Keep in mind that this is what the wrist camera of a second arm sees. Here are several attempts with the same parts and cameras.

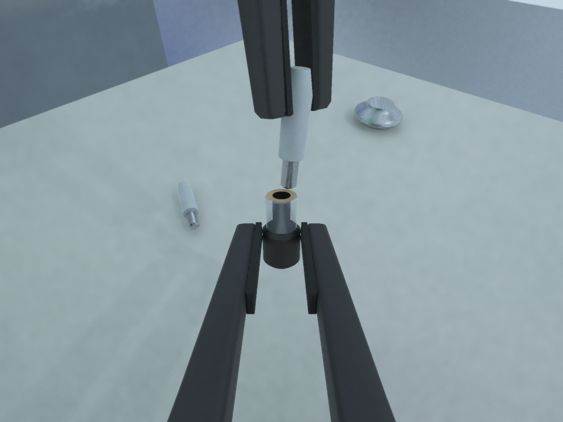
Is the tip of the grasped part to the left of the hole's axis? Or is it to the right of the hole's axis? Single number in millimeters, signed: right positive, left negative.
2.3
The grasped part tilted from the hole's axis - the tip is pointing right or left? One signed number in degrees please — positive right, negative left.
-4.5
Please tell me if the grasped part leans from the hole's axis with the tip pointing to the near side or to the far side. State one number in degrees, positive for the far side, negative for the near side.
4.0
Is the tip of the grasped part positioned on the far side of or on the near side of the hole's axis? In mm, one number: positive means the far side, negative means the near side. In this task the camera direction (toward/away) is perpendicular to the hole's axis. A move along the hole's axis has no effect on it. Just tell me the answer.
2.0
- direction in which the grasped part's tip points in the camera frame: [-0.08, 0.84, 0.54]
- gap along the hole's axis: 2.4 mm

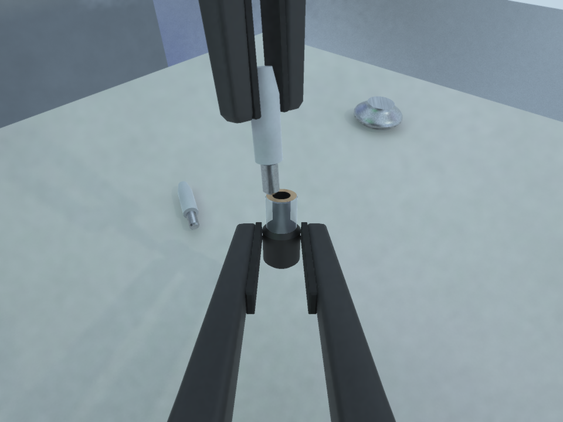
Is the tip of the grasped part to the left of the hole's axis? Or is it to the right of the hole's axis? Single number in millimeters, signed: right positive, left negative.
-3.3
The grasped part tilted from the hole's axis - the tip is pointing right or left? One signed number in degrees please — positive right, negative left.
3.1
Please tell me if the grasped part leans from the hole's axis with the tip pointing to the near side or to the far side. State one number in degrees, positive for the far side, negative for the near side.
0.4
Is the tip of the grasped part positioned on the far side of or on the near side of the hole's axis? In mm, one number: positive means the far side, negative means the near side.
-3.3
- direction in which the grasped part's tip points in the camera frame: [0.05, 0.87, 0.49]
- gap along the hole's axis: 2.8 mm

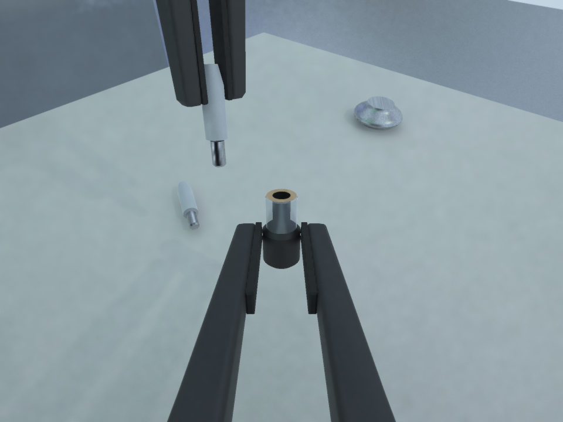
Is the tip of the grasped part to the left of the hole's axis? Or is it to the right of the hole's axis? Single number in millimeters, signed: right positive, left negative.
-22.0
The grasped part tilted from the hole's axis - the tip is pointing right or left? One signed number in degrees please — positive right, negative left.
0.2
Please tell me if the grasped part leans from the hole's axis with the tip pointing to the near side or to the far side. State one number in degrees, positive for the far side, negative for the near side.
-3.9
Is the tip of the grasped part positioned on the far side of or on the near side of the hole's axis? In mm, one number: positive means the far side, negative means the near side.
26.5
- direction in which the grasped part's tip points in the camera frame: [0.01, 0.91, 0.42]
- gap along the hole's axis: 1.8 mm

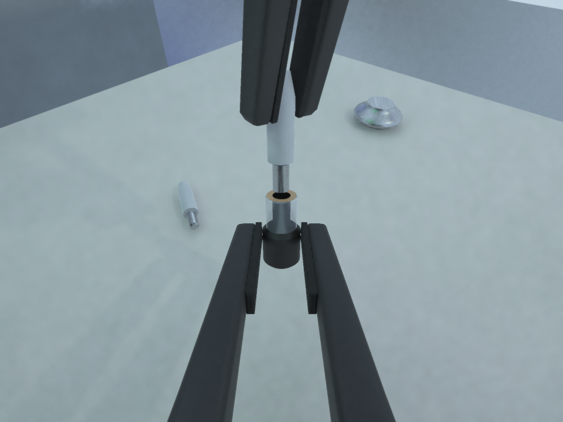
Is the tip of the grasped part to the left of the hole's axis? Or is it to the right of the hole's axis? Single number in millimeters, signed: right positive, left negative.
-0.2
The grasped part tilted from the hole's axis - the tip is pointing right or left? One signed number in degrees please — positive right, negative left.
0.2
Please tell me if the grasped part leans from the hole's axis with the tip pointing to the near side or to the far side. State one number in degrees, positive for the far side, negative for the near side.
0.1
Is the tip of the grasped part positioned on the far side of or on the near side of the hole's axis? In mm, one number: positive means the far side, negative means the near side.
-0.1
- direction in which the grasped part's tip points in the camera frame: [0.00, 0.88, 0.48]
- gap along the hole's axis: 1.4 mm

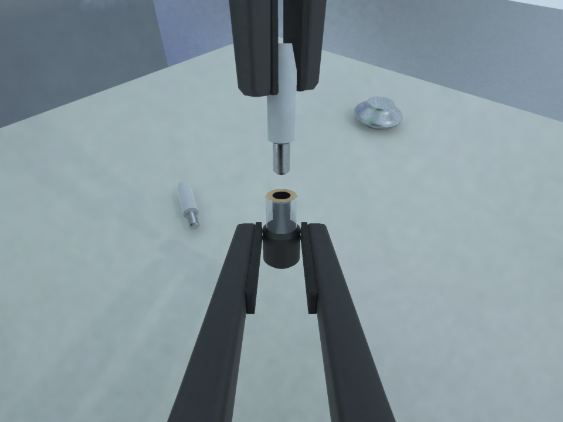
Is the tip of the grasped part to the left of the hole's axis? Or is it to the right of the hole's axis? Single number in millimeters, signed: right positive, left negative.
0.0
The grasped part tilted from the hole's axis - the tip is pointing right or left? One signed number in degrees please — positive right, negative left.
0.0
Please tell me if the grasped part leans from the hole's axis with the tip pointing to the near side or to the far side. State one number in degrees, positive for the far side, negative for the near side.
0.0
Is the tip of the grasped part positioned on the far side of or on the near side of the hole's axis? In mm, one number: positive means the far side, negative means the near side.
0.0
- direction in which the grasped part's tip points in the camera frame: [0.00, 0.88, 0.48]
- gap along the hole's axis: 8.2 mm

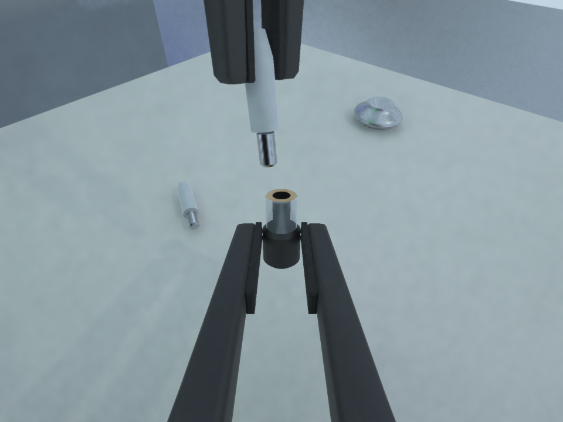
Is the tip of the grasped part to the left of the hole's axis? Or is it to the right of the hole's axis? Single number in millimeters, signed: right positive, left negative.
-4.0
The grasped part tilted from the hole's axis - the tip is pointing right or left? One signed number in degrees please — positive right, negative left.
4.8
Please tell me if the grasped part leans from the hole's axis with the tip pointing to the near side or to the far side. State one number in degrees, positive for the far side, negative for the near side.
-4.9
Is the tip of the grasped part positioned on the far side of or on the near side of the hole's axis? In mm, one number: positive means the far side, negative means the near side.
-2.3
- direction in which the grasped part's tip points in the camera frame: [0.08, 0.91, 0.40]
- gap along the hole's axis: 11.5 mm

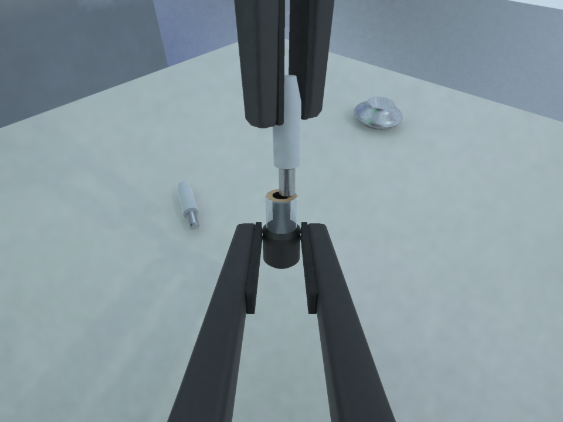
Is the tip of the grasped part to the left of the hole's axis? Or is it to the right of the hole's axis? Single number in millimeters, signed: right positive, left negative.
1.9
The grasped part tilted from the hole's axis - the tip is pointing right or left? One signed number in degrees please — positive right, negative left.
0.9
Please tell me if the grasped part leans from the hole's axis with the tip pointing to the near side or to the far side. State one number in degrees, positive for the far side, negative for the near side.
0.2
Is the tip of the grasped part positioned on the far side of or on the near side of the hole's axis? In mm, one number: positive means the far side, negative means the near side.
-0.1
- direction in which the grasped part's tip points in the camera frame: [0.02, 0.88, 0.48]
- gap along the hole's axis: 0.2 mm
